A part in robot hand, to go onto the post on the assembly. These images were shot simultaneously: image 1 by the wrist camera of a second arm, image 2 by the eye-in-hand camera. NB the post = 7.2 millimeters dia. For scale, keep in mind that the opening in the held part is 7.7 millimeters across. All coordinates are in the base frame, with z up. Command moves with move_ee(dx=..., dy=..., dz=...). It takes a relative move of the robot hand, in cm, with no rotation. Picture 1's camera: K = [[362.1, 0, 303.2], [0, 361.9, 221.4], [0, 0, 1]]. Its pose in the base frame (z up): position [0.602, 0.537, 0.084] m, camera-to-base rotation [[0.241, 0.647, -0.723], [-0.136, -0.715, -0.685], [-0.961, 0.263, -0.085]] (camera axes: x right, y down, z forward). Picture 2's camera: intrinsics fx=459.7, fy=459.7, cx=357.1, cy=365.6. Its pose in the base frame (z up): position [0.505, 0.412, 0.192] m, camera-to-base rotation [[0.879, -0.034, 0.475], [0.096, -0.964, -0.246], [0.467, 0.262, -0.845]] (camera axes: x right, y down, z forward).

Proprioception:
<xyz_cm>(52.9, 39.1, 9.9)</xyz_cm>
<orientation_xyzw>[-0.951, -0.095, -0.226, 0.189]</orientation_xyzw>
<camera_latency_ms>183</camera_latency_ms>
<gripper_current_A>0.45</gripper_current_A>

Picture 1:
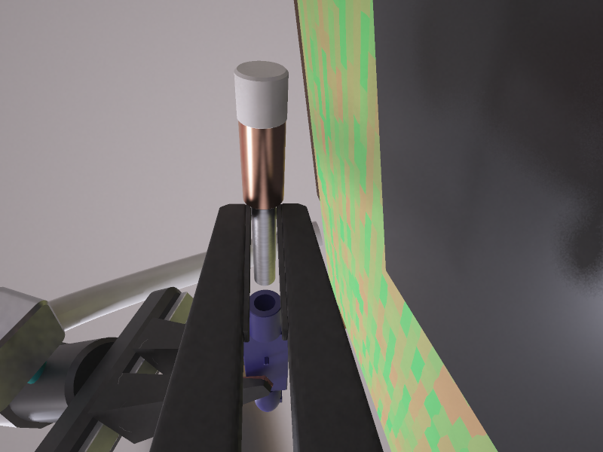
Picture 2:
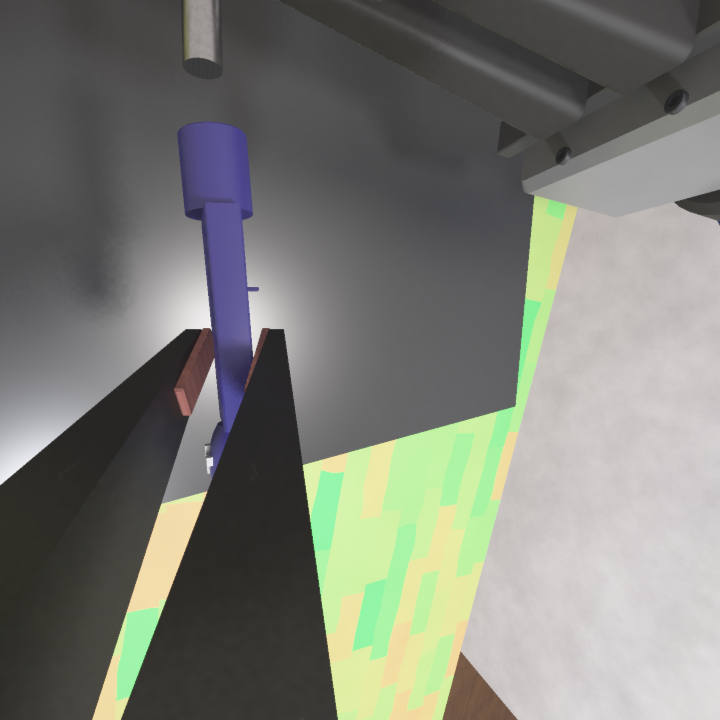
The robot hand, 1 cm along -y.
move_ee(dx=0.0, dy=-1.0, dz=0.0)
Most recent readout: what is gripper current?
0.45 A
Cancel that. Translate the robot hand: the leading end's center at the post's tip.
move_ee(dx=-0.1, dy=1.2, dz=-0.3)
